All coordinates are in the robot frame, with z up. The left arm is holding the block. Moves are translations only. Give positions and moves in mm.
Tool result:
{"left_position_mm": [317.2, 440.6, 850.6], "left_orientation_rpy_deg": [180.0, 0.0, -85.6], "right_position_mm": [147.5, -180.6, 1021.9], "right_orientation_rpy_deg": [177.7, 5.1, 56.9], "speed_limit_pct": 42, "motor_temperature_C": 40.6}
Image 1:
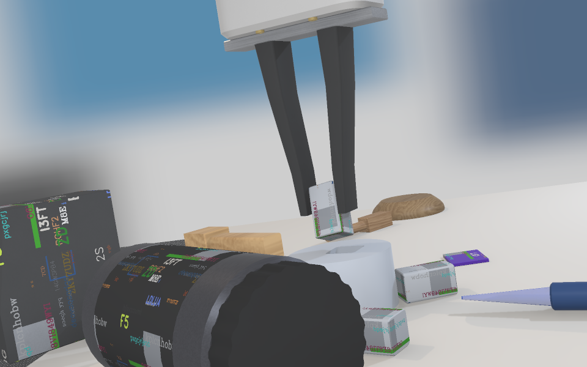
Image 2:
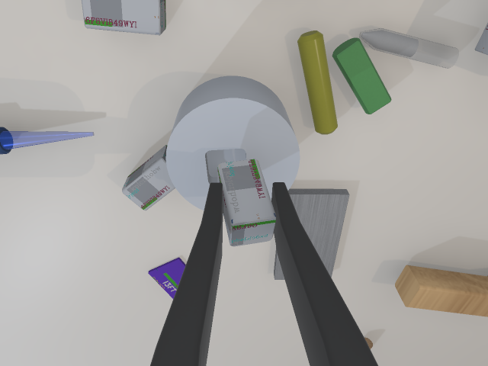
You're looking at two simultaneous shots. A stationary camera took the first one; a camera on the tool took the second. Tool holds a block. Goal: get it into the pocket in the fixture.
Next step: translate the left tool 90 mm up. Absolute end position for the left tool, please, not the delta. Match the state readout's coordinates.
[317.2, 440.6, 940.6]
